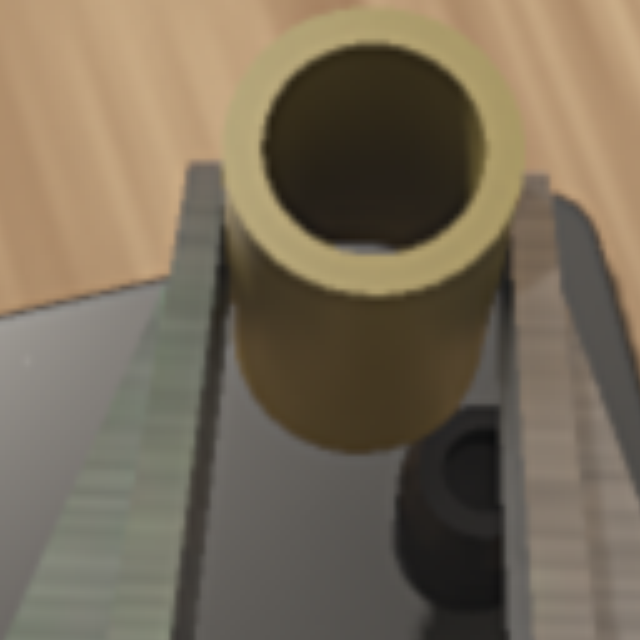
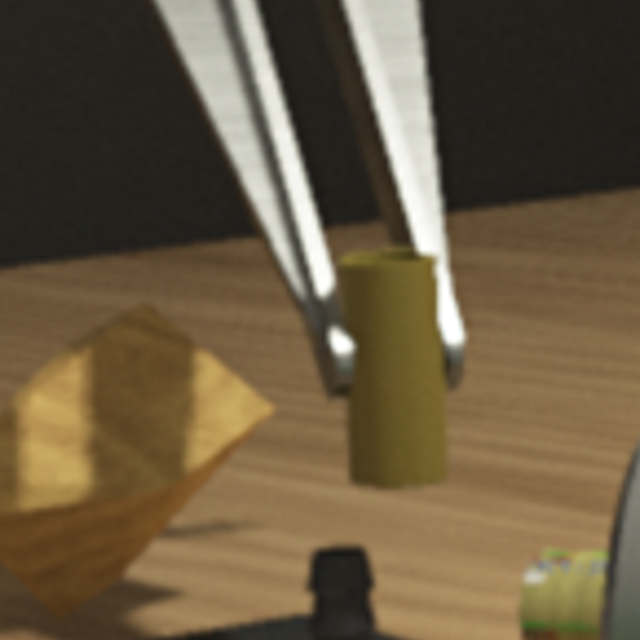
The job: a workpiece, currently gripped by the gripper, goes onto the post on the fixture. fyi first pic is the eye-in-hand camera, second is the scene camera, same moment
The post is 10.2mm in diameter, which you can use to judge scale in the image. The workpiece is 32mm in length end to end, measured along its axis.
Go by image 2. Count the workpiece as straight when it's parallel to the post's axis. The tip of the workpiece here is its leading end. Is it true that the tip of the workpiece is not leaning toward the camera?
Yes
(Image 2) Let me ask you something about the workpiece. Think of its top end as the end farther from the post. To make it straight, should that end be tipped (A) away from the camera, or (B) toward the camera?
A
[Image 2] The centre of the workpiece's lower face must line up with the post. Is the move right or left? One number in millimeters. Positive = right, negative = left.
-9.0
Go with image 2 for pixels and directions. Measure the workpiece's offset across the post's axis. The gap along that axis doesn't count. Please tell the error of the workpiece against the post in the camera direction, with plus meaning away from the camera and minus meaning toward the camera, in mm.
-3.3 mm
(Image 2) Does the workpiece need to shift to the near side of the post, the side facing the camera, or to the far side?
far
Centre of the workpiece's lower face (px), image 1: [358, 332]
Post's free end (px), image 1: [485, 469]
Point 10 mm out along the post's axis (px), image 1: [494, 435]
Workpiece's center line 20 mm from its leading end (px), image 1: [367, 224]
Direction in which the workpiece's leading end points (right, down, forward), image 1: [0.01, 0.40, 0.92]
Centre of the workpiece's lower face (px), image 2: [399, 479]
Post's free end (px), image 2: [339, 550]
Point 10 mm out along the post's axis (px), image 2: [336, 481]
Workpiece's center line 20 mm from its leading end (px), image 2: [392, 340]
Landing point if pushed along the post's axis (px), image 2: [402, 551]
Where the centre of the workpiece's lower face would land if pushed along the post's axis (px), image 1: [356, 373]
